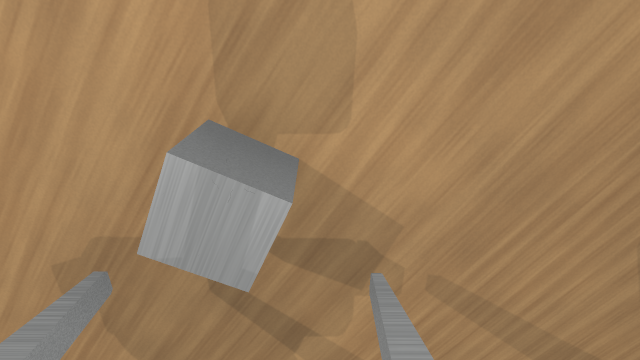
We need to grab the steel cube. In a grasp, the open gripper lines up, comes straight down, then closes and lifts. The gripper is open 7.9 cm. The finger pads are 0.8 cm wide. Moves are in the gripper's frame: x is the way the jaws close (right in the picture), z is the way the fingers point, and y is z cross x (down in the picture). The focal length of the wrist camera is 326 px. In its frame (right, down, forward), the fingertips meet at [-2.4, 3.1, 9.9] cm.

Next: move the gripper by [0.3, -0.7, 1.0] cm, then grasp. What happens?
It slips out as the fingers close.

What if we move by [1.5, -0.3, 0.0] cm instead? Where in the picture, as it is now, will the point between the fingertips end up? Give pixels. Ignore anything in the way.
[289, 274]

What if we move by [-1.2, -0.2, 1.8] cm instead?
[218, 241]

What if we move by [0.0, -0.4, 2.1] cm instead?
[252, 231]

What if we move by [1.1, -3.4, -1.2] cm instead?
[264, 202]

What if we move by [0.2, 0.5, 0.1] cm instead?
[249, 290]
